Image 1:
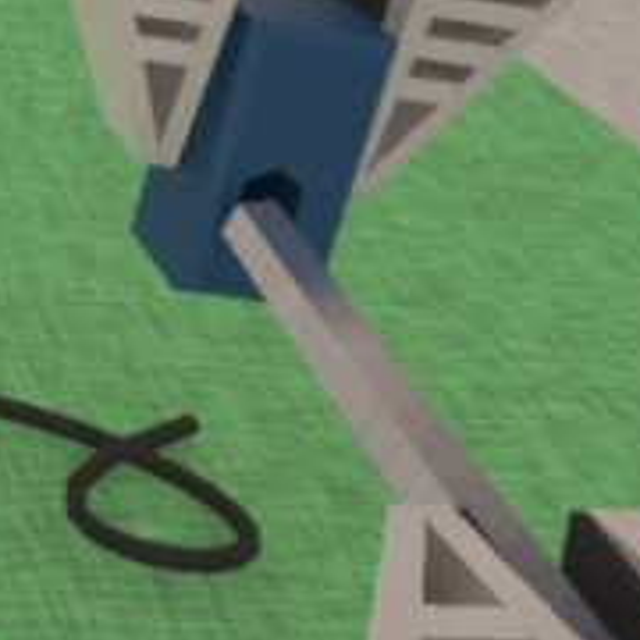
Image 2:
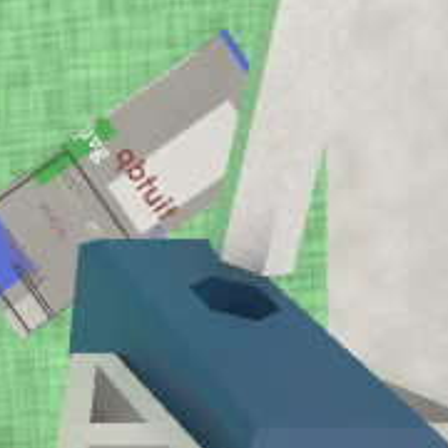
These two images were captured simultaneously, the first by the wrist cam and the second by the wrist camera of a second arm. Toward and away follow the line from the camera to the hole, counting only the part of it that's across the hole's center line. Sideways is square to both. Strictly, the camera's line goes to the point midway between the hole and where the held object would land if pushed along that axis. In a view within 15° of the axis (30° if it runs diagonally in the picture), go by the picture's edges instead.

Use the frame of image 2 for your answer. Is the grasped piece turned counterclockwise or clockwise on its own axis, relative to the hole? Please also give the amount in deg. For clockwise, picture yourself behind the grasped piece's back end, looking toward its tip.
14° clockwise
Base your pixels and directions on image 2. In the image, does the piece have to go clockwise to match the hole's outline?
No.
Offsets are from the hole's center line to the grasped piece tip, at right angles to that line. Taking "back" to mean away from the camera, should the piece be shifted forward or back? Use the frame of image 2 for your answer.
forward
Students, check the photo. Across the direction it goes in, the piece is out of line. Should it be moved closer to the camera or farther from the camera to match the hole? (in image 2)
Closer
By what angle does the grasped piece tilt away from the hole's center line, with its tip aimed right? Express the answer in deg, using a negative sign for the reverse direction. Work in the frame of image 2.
-4
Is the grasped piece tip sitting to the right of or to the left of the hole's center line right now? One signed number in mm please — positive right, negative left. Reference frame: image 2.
0.9
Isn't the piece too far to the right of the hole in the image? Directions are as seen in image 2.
Yes
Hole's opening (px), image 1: (269, 201)
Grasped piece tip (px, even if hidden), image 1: (255, 227)
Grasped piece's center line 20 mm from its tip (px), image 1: (325, 326)
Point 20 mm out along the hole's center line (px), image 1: (358, 297)
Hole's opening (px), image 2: (234, 297)
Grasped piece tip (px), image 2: (248, 261)
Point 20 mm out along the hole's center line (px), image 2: (258, 113)
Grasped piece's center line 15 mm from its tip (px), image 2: (280, 126)
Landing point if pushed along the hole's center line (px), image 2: (245, 286)
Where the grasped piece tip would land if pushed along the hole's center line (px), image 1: (244, 215)
